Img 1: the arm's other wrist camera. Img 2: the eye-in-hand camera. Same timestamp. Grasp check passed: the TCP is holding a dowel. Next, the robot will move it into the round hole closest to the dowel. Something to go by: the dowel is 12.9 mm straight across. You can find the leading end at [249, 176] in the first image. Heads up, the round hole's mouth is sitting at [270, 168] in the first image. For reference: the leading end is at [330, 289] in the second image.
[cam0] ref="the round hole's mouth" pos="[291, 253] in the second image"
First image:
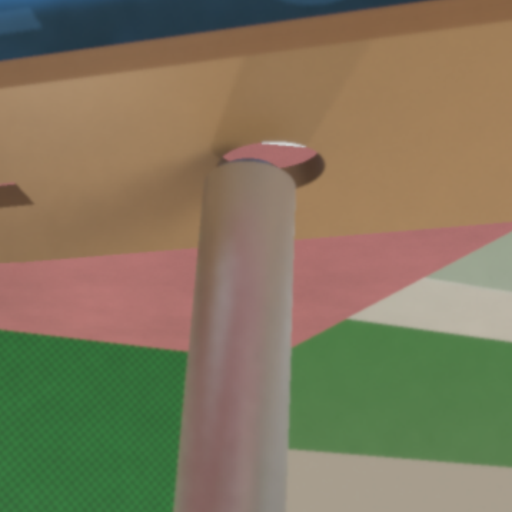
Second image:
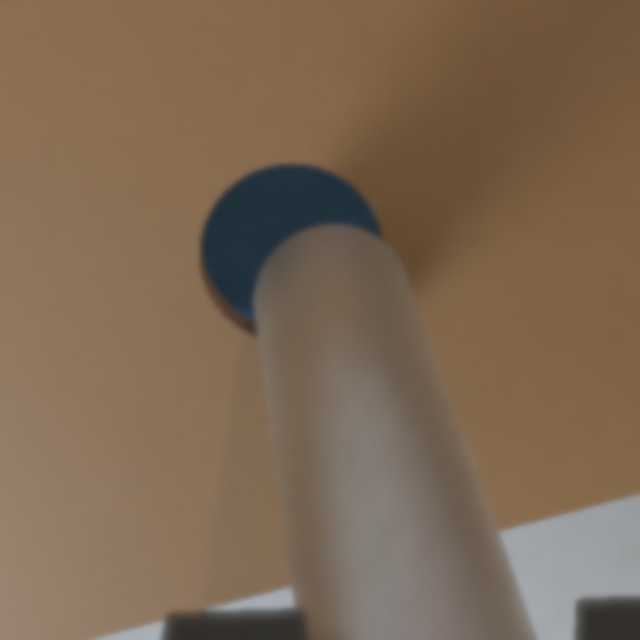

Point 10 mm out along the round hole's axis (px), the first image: [272, 231]
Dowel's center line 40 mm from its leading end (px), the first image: [232, 455]
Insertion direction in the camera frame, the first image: [0.01, -0.92, 0.39]
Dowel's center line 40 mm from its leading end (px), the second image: [390, 535]
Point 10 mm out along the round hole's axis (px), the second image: [290, 286]
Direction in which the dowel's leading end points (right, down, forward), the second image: [-0.11, -0.20, 0.97]
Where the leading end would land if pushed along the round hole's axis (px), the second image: [329, 281]
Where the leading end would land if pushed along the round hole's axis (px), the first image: [249, 160]
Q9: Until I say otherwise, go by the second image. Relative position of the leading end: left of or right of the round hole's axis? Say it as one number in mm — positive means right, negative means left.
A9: 3.2
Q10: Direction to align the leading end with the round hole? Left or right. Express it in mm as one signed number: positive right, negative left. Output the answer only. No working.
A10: -3.2
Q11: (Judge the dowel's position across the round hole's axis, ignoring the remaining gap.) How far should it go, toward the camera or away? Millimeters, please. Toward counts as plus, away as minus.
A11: +2.4 mm
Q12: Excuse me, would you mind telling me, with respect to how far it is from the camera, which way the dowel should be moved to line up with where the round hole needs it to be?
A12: Nearer the camera
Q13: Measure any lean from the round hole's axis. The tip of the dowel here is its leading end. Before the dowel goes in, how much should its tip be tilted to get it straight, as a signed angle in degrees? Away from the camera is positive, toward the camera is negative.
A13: +6.4°
